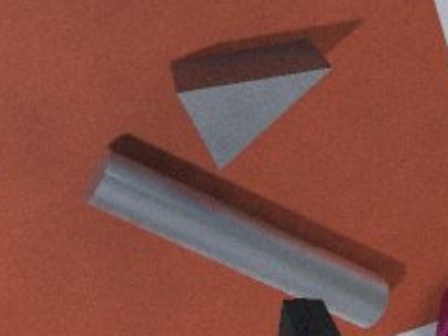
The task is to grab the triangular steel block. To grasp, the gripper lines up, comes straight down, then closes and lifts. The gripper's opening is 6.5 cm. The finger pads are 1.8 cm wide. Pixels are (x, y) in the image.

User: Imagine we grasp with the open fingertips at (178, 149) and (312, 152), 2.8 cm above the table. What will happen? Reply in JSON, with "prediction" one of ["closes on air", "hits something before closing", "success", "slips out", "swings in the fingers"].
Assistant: {"prediction": "slips out"}
